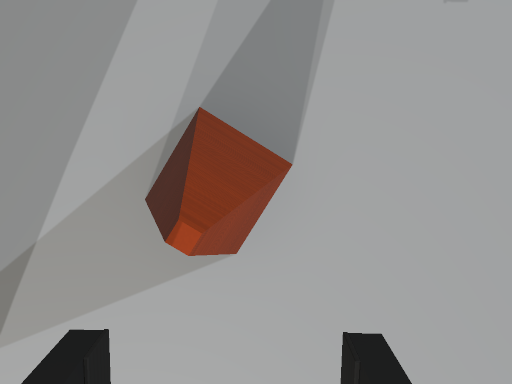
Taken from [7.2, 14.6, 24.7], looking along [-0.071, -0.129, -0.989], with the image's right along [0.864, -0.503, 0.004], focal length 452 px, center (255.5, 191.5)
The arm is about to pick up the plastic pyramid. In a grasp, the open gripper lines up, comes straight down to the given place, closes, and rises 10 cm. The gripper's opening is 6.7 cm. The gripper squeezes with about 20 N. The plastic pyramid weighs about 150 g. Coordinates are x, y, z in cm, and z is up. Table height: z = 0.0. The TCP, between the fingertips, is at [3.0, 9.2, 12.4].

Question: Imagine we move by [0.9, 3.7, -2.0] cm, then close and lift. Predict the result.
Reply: It's held firmly, and lifts cleanly.
